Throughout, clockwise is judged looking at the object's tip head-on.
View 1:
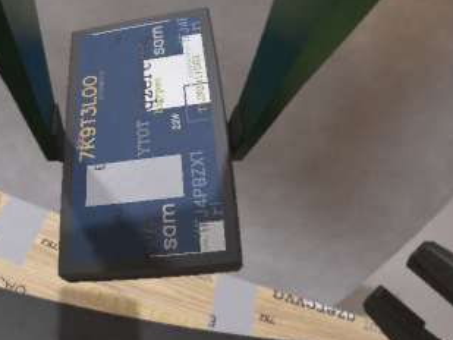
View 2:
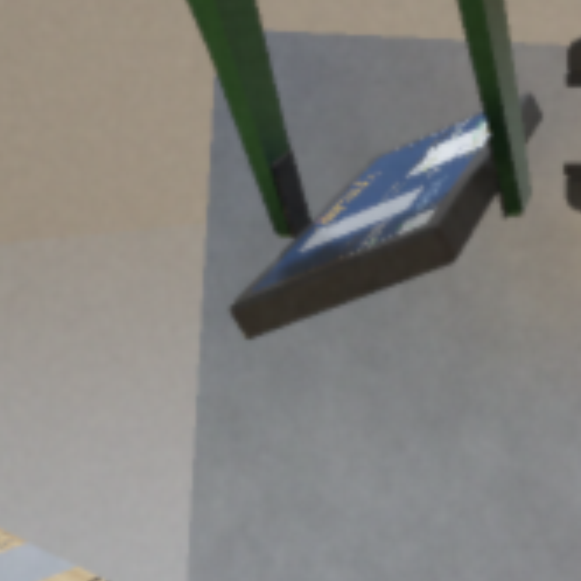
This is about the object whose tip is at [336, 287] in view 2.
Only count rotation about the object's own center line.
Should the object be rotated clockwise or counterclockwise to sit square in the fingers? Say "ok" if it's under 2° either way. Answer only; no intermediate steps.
clockwise
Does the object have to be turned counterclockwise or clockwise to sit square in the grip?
clockwise
